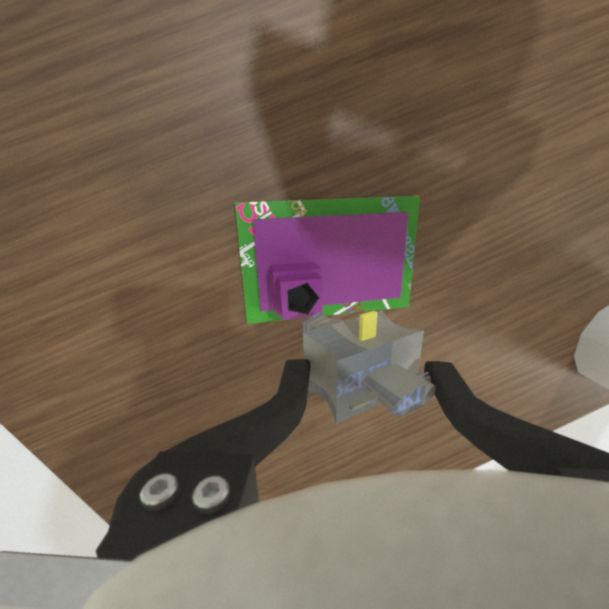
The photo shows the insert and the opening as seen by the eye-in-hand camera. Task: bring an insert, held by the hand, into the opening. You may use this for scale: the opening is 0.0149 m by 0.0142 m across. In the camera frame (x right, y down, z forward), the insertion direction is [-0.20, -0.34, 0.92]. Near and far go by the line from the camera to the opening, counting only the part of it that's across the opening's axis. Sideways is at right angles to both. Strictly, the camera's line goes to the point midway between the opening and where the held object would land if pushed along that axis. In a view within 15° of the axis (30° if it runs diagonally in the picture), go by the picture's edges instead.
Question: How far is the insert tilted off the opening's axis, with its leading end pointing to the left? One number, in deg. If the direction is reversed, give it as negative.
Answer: 16
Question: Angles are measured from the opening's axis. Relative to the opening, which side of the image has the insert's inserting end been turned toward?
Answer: Left
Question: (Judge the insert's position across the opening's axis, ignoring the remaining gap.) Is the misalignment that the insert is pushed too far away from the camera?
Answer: Yes
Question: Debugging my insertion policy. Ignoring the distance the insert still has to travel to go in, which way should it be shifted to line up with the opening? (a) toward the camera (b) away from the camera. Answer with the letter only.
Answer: a
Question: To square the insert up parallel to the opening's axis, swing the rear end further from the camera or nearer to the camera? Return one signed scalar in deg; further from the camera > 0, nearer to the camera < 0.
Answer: -9
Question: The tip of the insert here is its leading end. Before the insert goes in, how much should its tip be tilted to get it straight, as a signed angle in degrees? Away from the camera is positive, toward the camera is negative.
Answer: +9°
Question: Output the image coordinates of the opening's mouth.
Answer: (302,299)
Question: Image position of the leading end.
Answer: (314,326)
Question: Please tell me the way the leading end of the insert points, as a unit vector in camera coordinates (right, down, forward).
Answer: [-0.50, -0.31, 0.81]
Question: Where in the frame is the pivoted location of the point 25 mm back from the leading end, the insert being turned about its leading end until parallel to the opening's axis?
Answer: (331,358)
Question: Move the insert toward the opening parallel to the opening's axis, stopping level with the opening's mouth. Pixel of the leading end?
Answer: (304,308)
